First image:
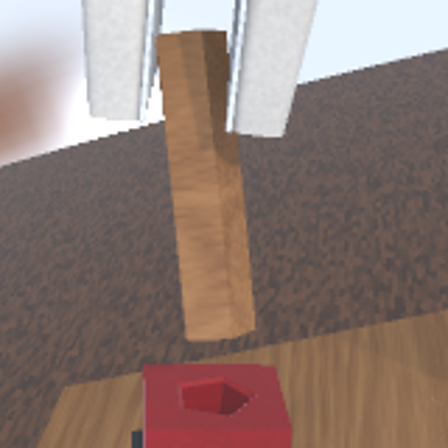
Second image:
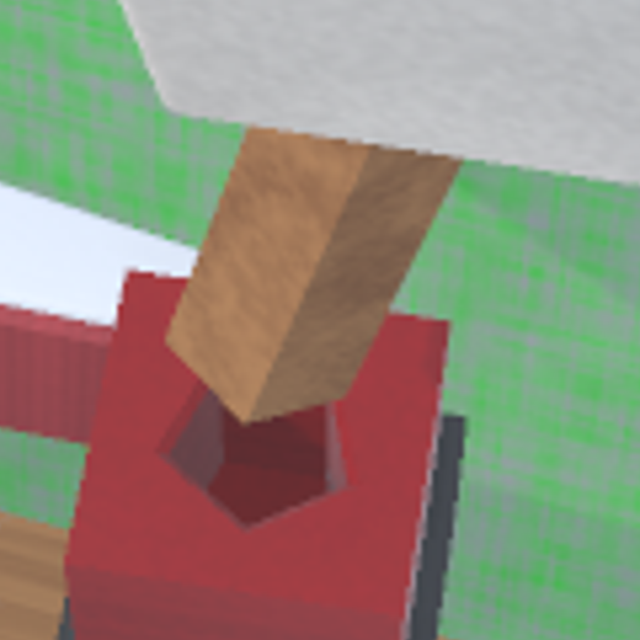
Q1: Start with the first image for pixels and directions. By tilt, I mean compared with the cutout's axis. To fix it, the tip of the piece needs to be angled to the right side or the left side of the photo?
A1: It needs to be angled to the left side.

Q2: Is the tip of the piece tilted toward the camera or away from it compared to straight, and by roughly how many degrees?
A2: Toward the camera, 14°
